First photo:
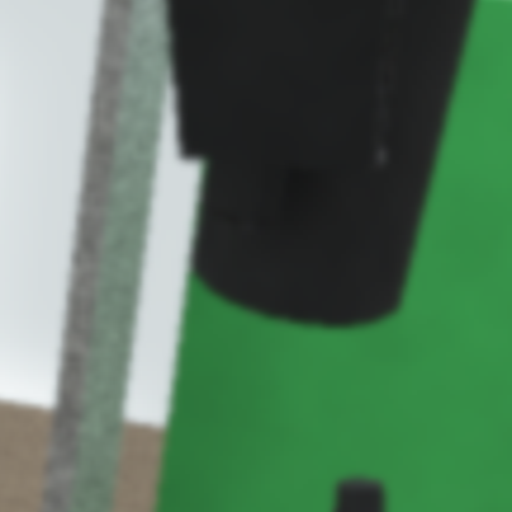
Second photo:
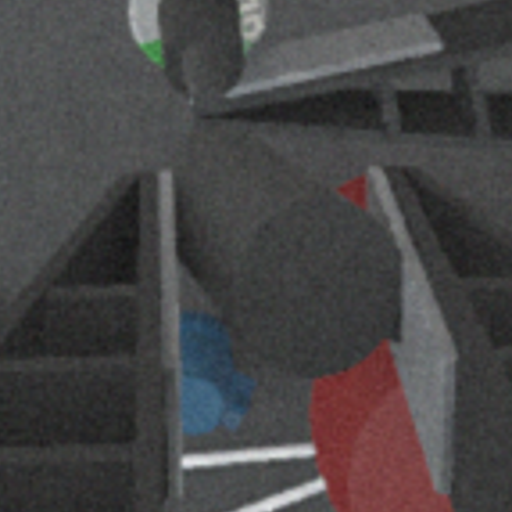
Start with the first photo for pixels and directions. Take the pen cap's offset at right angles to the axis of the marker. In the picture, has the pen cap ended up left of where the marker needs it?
Yes
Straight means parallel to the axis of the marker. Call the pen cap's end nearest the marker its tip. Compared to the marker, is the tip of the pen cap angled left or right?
Left.
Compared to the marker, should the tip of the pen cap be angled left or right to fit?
Right.
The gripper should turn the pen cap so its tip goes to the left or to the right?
So the tip goes to the right.
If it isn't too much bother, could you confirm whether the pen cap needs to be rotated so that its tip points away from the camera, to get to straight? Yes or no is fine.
No
